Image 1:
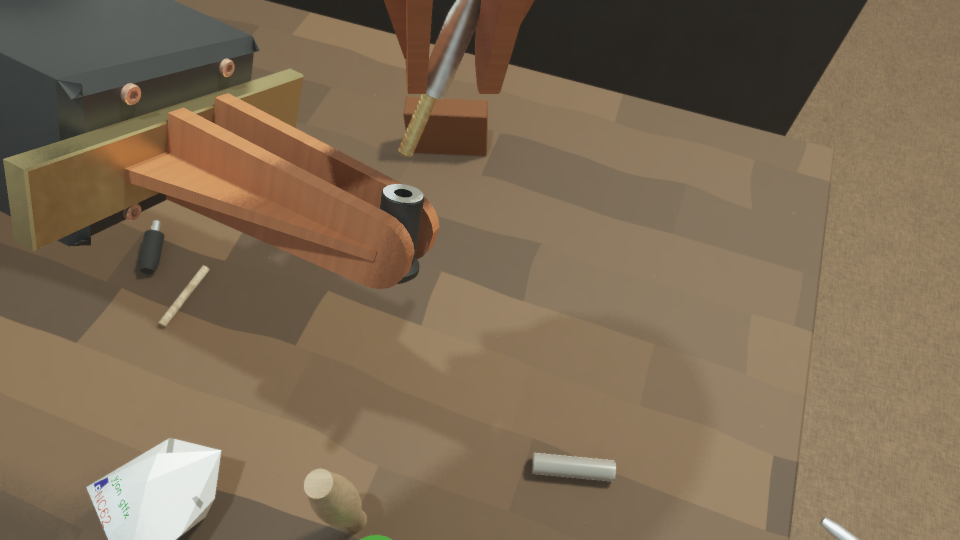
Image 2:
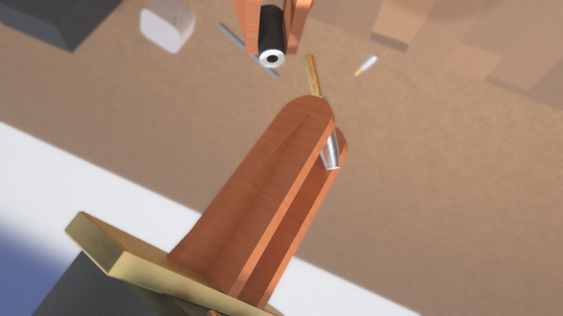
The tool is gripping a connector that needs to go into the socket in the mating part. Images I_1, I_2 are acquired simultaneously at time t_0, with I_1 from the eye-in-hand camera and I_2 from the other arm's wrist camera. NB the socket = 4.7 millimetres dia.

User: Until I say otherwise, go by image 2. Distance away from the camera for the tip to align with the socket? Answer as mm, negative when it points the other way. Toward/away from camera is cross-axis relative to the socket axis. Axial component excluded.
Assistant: 3.7
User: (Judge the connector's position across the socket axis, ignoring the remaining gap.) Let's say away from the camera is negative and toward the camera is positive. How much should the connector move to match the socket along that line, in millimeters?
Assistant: -3.7 mm
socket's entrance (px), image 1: x=403, y=193
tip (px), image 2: x=308, y=55
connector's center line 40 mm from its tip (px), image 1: x=467, y=7
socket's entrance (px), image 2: x=272, y=58
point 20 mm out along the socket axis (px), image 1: x=413, y=116
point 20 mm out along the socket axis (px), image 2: x=276, y=100
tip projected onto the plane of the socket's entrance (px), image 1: x=402, y=169
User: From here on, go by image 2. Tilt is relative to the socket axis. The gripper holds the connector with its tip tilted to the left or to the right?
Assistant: The tip is tilted to the left.
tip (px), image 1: x=404, y=154
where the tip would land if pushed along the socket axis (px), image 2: x=307, y=47
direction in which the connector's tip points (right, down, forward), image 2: [-0.18, -0.96, 0.21]
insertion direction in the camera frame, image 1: [-0.19, 0.83, 0.53]
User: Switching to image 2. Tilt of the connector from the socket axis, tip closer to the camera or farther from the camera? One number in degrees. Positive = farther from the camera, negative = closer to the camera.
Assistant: -14.3
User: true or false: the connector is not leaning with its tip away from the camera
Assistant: true
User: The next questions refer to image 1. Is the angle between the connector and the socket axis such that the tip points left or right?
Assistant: left
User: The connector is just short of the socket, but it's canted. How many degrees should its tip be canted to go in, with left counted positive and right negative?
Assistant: -14.8°
